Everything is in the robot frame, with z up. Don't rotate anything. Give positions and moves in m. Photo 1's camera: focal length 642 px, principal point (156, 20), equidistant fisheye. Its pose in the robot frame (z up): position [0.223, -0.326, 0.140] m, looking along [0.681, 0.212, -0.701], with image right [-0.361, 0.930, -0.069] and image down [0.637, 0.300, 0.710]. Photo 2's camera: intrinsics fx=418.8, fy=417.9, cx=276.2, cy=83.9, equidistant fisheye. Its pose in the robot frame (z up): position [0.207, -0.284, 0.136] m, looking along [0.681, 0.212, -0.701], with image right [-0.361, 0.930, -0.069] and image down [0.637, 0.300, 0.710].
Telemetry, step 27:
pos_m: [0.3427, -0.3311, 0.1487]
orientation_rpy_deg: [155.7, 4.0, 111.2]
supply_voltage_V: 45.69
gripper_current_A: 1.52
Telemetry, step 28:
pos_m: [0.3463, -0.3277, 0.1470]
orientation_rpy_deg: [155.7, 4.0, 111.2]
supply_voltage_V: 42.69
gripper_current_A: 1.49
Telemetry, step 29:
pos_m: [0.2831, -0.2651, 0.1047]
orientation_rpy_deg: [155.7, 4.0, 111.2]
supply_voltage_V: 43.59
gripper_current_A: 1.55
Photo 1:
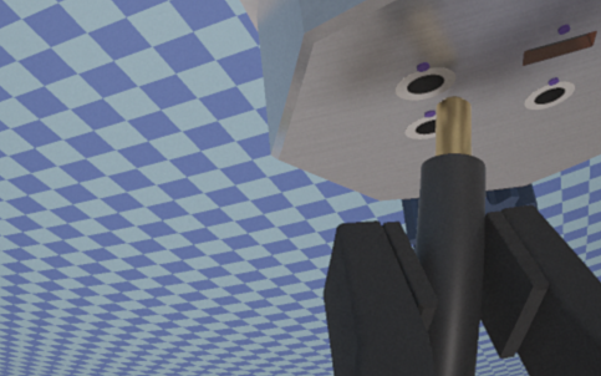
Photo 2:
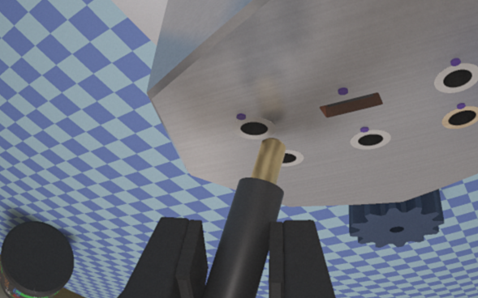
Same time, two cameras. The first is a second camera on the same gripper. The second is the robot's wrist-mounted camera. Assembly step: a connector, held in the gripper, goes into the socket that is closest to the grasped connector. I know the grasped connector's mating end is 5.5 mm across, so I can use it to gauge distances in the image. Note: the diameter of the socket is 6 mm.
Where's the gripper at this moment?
[0.2831, -0.2651, 0.1047]
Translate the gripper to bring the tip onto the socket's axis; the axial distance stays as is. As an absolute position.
[0.2839, -0.2695, 0.1051]
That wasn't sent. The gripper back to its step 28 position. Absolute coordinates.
[0.3463, -0.3277, 0.1470]
